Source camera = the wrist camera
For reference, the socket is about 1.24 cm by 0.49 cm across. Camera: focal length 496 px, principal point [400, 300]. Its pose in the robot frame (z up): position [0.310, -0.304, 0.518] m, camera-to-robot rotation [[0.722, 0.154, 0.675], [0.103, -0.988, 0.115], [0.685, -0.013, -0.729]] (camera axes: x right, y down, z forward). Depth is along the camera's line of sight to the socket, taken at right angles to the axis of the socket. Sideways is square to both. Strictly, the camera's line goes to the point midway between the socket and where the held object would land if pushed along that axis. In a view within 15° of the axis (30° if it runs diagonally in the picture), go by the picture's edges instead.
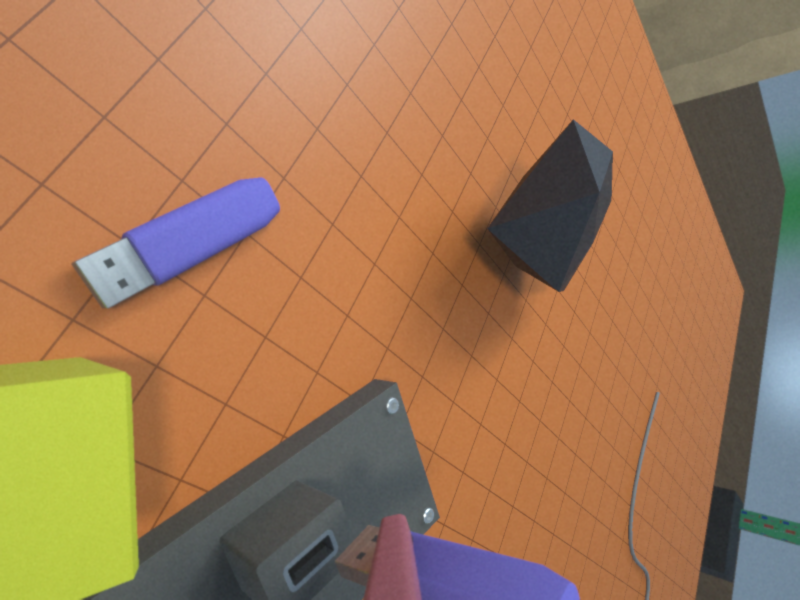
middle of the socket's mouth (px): [311, 559]
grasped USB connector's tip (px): [355, 549]
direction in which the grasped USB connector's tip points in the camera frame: [-0.73, 0.13, 0.68]
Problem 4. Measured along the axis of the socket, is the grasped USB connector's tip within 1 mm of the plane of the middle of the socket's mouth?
no
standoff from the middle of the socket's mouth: 9.7 mm
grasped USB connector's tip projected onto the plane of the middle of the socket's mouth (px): [330, 536]
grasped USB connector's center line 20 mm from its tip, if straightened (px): [416, 585]
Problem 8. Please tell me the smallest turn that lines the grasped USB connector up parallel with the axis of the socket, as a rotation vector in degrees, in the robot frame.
[7, -3, 0]
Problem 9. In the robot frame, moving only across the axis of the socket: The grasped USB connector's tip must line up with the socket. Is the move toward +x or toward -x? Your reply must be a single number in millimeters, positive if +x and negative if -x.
-4.9
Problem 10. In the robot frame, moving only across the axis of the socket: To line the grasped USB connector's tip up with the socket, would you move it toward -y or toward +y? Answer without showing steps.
-y
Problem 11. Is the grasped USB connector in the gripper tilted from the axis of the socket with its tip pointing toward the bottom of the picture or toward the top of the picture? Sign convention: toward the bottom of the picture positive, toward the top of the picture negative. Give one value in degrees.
8
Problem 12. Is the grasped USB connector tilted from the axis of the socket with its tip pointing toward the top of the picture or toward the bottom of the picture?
down
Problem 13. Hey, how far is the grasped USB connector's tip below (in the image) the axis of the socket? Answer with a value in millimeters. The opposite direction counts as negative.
-6.5
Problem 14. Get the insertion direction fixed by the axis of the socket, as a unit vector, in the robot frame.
[0.00, 0.00, -1.00]
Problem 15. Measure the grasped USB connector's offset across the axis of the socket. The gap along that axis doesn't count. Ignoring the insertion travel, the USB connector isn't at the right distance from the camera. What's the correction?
Bring it closer to the camera.
